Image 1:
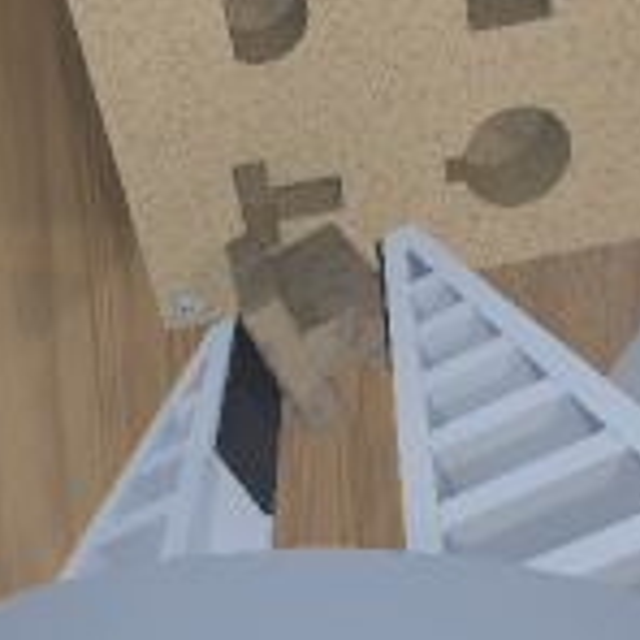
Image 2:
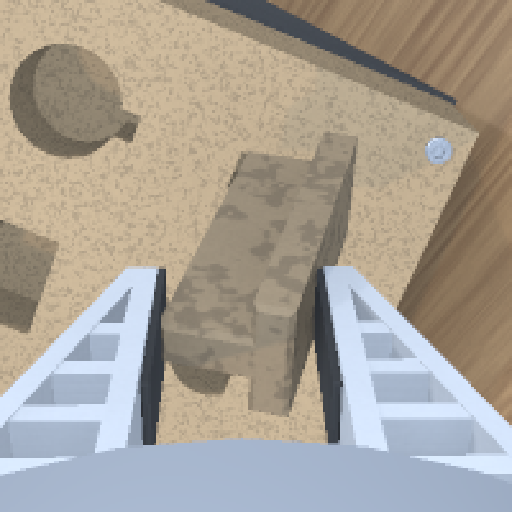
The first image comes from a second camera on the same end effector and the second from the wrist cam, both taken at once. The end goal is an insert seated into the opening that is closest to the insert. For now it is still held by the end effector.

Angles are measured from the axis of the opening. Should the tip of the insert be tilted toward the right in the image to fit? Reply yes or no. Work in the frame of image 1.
yes
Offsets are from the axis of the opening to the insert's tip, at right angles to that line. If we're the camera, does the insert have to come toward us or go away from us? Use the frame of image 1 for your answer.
toward us
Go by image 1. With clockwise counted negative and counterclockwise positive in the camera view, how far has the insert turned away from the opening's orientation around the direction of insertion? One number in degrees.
+17°
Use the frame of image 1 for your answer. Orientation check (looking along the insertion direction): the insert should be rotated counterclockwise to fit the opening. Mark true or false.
False
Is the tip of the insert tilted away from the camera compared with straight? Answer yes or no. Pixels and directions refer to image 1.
yes
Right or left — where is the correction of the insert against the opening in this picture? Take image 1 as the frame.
Right
